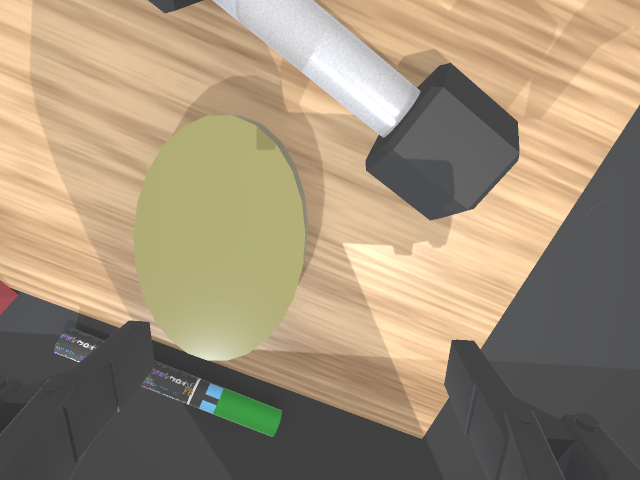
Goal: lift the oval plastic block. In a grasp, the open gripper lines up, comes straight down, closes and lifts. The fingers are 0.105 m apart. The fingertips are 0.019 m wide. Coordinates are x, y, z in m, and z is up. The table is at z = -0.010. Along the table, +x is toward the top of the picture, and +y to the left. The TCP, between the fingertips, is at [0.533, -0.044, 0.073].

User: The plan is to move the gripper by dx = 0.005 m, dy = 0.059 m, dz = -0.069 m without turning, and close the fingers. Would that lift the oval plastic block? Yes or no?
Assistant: No
